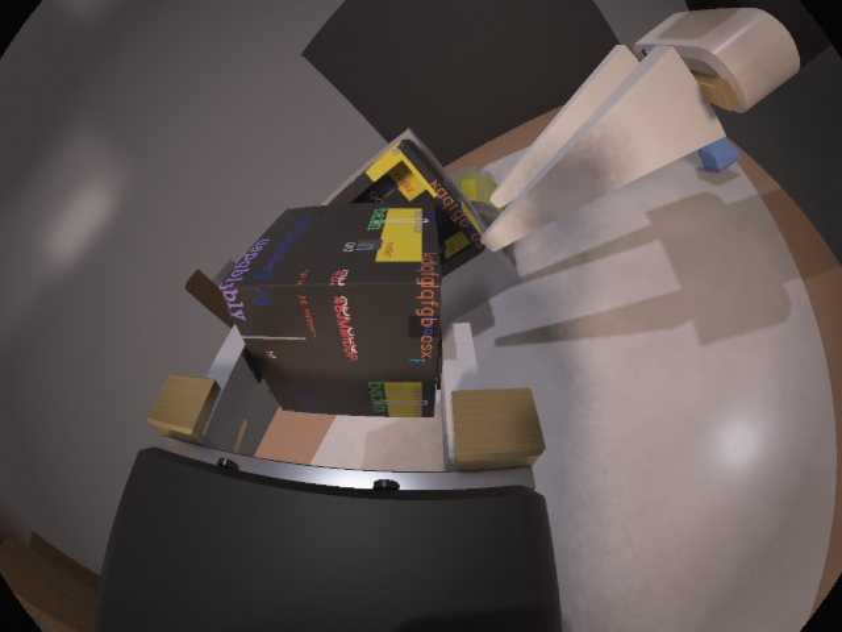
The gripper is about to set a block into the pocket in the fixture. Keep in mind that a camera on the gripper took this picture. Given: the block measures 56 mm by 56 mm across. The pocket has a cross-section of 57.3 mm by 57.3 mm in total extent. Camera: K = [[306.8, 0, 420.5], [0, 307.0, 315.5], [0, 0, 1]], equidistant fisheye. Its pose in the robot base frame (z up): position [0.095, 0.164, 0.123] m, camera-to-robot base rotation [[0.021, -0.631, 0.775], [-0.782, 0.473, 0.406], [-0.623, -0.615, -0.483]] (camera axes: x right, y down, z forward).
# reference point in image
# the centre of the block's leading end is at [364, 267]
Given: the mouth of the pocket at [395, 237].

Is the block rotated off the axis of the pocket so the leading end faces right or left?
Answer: Left
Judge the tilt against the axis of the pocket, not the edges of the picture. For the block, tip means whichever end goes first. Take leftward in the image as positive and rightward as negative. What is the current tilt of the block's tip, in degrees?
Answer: 2°
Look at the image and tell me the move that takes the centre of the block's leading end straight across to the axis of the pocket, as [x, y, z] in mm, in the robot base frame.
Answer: [0.0, -5.3, -8.3]
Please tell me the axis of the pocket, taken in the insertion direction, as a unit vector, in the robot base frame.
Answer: [1.00, 0.00, 0.00]
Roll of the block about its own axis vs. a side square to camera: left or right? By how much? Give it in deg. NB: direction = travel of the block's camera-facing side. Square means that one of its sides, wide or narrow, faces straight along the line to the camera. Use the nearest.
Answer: Left, 20 degrees
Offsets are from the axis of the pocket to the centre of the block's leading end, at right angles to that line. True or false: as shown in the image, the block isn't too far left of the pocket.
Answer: False
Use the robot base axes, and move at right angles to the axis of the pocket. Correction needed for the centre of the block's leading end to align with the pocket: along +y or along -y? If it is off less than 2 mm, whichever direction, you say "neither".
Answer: -y
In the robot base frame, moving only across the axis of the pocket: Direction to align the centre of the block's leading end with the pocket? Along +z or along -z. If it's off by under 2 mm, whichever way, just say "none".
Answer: -z
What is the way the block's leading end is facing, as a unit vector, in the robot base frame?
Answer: [1.00, 0.00, 0.04]
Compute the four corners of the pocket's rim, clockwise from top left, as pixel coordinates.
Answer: [319, 231], [402, 159], [472, 246], [390, 300]
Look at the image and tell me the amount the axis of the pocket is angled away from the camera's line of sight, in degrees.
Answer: 25 degrees
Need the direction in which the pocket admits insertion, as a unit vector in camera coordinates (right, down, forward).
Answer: [0.02, -0.63, 0.78]
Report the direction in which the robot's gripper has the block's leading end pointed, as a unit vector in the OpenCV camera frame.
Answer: [0.00, -0.65, 0.76]
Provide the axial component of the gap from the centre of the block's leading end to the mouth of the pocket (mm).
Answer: 36.6 mm
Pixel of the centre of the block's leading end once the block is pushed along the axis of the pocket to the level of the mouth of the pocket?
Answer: [376, 231]
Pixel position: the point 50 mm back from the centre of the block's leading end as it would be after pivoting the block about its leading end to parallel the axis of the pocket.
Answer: [335, 356]
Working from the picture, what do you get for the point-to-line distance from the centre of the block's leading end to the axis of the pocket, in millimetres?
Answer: 9.9 mm
